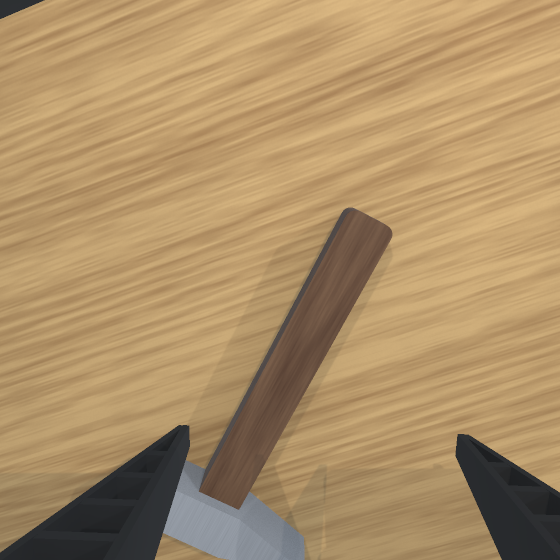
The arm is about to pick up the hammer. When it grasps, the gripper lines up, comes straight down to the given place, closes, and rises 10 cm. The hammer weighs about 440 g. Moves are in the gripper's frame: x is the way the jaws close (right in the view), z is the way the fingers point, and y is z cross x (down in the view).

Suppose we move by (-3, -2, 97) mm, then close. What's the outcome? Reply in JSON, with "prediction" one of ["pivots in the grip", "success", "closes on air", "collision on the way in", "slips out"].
{"prediction": "pivots in the grip"}
